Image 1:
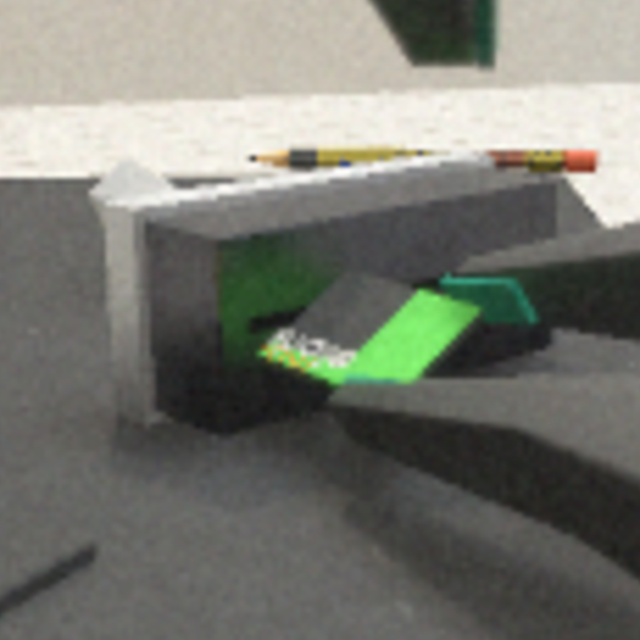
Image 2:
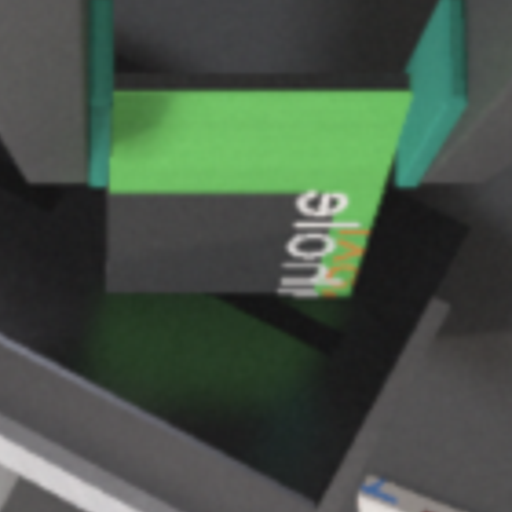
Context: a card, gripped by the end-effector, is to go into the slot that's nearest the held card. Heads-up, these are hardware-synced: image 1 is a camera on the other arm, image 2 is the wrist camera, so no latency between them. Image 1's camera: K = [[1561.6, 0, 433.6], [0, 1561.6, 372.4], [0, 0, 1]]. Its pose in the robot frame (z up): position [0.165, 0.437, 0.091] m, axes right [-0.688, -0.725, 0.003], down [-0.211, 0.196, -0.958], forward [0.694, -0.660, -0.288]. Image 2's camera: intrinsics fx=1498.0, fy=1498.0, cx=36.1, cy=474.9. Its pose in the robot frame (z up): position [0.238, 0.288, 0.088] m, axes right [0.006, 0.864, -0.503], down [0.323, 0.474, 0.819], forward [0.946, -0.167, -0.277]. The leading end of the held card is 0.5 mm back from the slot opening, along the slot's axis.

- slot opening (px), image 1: [303, 314]
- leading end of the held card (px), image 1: [306, 315]
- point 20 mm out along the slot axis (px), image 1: [379, 336]
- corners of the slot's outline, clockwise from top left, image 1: [246, 318], [357, 294], [357, 310], [247, 335]
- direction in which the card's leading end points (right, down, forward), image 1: [-0.73, -0.25, 0.64]
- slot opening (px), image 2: [226, 288]
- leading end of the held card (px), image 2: [226, 285]
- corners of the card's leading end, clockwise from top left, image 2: [106, 275], [347, 276], [348, 294], [106, 293]
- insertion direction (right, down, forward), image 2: [0.01, 0.32, 0.95]
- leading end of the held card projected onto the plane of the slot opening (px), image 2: [226, 287]
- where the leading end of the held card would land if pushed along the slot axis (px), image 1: [304, 314]
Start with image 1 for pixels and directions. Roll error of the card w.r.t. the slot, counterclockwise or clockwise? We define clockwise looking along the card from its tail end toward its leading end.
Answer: counterclockwise
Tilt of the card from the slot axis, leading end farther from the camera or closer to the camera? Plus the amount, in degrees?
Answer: closer, 4 degrees
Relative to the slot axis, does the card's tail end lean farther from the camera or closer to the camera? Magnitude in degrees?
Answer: farther, 4 degrees
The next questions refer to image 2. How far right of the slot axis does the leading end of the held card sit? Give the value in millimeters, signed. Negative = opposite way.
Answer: 0.0
